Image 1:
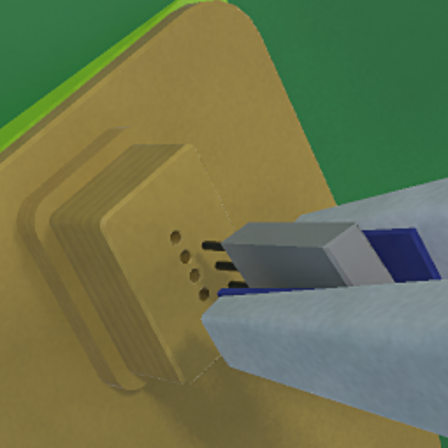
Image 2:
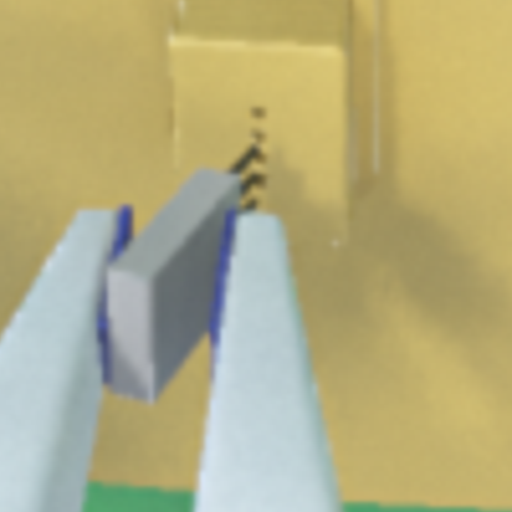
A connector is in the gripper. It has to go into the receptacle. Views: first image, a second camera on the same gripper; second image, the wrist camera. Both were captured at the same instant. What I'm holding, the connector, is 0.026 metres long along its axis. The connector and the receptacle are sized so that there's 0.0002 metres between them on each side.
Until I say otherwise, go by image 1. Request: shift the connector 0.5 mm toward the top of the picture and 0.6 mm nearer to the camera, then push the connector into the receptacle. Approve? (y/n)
No. Tilt the connector's back end 19° further from the camera, pivoting on its tip. Then make that move, and guide it straight in.
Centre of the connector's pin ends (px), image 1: (225, 275)
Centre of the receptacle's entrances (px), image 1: (191, 266)
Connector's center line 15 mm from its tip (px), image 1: (305, 282)
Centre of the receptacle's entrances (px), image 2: (259, 148)
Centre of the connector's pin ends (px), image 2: (254, 188)
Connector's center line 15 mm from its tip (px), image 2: (185, 271)
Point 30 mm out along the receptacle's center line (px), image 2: (210, 403)
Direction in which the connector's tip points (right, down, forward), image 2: [0.30, -0.28, 0.91]
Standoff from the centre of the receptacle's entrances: 4.4 mm
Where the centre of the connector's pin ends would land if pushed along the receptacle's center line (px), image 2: (260, 155)
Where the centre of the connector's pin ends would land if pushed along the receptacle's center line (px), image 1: (194, 271)

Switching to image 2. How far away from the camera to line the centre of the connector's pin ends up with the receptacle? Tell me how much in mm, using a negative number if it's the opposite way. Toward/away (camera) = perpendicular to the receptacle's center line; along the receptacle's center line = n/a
-0.7

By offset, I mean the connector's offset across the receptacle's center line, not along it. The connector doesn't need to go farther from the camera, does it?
No, it doesn't.
